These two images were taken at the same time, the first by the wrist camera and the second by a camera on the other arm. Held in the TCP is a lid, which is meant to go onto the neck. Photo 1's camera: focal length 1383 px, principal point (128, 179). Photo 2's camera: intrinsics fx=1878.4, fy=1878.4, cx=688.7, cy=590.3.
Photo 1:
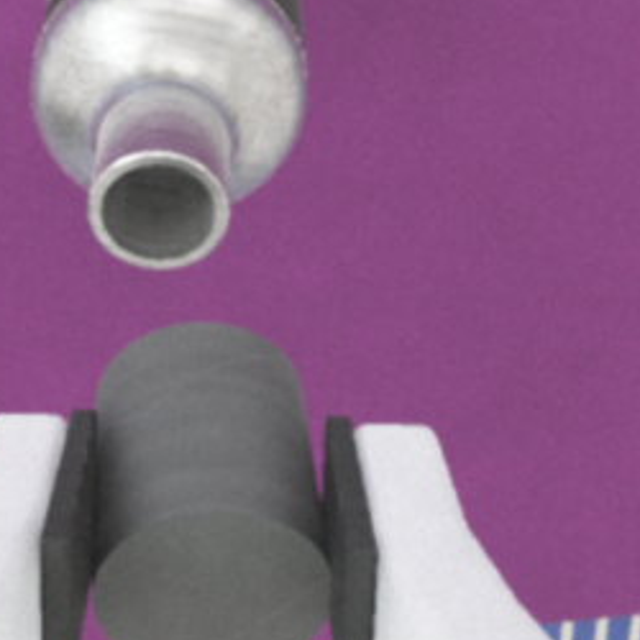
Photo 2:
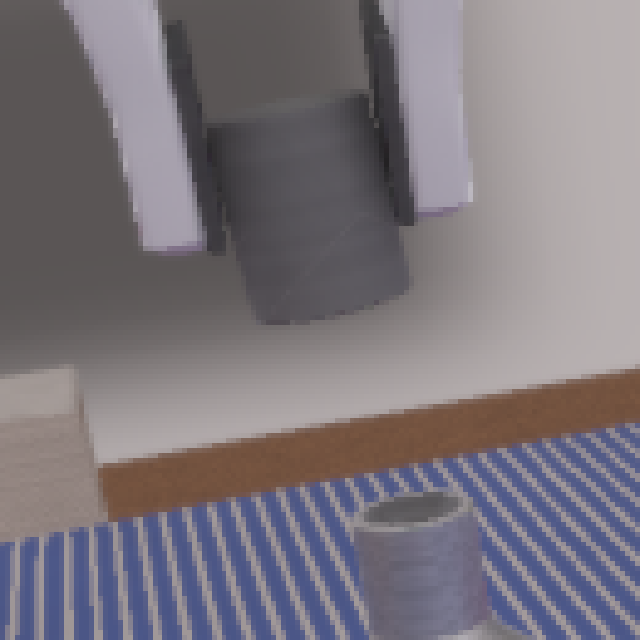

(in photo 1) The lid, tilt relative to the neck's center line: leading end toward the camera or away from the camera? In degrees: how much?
away, 0.2°
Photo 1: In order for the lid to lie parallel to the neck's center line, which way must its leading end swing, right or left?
right
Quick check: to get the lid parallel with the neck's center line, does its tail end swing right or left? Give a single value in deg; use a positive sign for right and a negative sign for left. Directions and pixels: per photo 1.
-4.1
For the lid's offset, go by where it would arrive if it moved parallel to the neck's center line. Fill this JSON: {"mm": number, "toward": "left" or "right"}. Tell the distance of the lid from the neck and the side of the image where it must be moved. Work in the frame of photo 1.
{"mm": 5, "toward": "left"}
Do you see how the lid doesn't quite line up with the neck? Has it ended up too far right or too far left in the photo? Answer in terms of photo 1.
It's ended up too far right.
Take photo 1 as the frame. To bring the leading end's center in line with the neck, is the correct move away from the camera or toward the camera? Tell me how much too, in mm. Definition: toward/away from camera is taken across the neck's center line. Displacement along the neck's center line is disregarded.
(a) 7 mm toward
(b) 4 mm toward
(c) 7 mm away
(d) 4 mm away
b
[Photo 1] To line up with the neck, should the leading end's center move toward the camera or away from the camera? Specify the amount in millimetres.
toward, 4 mm
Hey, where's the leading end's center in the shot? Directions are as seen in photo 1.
(198, 401)
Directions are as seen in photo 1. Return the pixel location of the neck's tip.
(158, 213)
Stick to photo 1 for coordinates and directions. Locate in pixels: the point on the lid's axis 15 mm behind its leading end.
(207, 514)
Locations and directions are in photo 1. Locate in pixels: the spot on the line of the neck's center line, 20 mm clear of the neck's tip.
(148, 323)
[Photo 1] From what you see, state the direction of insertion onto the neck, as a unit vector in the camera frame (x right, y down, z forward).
[0.07, -0.53, 0.84]
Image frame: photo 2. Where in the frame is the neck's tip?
(412, 508)
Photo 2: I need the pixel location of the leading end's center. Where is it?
(333, 302)
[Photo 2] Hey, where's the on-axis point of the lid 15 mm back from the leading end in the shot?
(303, 183)
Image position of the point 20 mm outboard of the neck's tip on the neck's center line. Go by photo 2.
(386, 357)
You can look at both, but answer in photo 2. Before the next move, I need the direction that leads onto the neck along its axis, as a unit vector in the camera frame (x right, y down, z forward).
[0.11, 0.93, 0.34]
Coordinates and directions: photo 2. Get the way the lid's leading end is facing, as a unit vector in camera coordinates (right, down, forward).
[0.18, 0.92, 0.35]
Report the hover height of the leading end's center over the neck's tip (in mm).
27 mm
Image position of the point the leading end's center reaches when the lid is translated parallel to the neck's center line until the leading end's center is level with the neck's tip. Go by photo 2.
(369, 507)
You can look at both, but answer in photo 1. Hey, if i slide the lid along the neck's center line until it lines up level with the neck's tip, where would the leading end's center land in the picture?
(204, 242)
